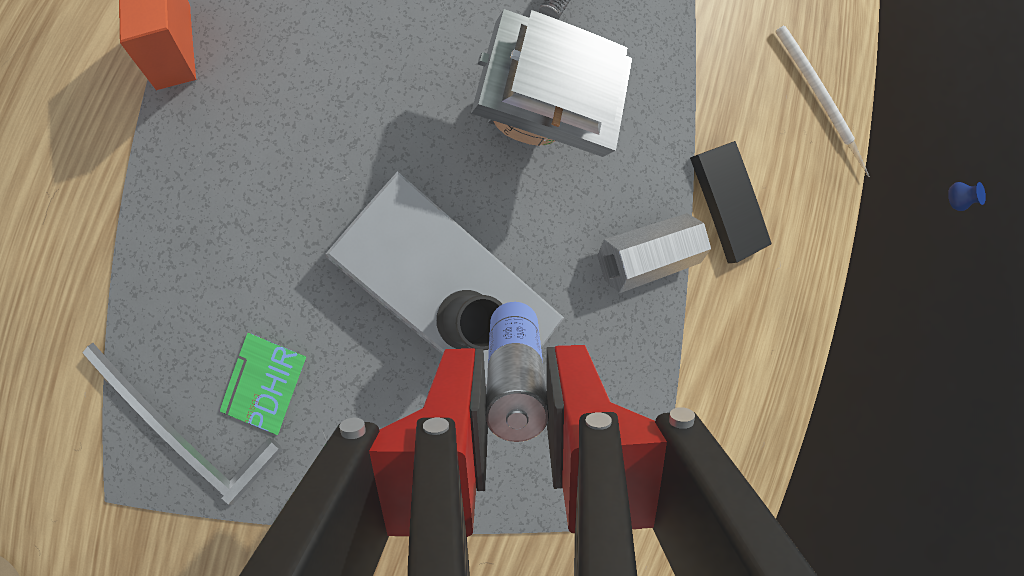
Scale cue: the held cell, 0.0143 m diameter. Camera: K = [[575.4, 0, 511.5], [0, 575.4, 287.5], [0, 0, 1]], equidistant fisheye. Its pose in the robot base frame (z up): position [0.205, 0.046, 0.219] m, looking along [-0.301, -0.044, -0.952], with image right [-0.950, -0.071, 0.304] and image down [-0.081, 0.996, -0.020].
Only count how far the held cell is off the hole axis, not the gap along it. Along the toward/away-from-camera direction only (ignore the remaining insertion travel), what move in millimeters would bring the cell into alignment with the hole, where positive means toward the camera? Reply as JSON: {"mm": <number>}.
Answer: {"mm": 5.8}
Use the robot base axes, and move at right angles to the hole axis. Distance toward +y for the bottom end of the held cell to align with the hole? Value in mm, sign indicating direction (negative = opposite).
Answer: 0.8
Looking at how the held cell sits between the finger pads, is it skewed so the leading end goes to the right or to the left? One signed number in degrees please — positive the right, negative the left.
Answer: 0
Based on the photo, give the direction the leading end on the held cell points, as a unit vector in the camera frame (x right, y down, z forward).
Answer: [-0.01, -0.37, 0.93]
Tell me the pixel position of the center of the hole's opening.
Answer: x=483, y=322
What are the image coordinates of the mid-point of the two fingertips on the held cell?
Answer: x=516, y=387
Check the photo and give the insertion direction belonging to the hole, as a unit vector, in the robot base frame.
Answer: [0.00, 0.00, -1.00]
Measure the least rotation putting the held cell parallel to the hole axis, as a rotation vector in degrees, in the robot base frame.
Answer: [24, -14, 0]
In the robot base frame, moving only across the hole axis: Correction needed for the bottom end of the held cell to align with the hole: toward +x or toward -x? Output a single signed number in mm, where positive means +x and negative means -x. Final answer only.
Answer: 5.9
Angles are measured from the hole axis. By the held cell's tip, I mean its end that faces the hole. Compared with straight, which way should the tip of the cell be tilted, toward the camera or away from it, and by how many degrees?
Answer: Toward the camera, 14°
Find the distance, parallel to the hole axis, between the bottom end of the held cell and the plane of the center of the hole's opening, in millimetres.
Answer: Can't tell exactly from nearly end-on: probably 10 to 29 mm. A side view would help.
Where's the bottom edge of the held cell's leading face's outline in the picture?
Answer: x=510, y=343
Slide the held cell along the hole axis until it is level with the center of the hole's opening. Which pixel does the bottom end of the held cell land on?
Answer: x=500, y=321
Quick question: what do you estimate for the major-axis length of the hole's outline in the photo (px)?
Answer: 47
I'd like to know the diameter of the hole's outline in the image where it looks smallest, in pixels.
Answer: 45
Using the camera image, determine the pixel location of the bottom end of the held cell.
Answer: x=514, y=323
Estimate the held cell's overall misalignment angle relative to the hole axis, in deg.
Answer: 28
